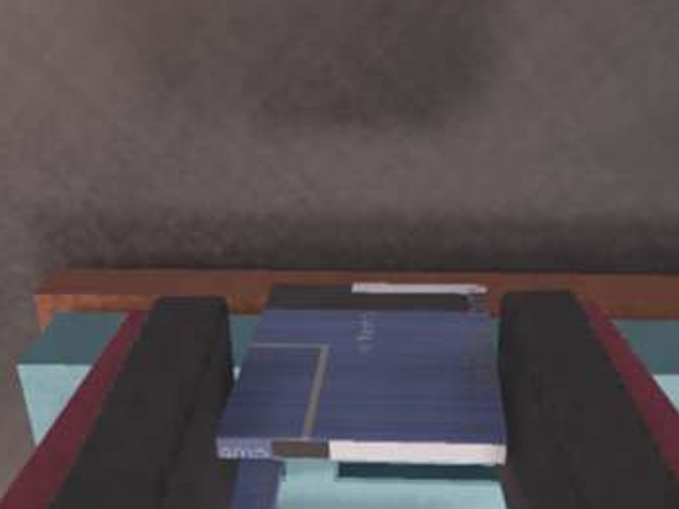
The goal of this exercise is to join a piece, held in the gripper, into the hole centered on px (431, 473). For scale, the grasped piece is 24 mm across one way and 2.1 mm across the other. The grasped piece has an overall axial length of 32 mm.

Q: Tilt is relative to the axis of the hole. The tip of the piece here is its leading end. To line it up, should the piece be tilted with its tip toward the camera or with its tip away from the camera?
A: Tilt it 2° with its tip toward the camera.
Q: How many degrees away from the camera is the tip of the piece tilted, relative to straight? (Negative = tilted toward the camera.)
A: 2°
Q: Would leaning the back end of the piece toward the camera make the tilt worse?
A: Yes
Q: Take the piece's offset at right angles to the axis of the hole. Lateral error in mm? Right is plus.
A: -6 mm
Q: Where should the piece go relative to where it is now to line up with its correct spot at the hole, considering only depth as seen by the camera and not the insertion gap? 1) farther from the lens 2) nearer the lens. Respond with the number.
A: 1
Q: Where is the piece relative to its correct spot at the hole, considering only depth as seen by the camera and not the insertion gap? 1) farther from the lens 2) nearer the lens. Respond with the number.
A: 2
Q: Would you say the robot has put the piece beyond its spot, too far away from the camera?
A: No
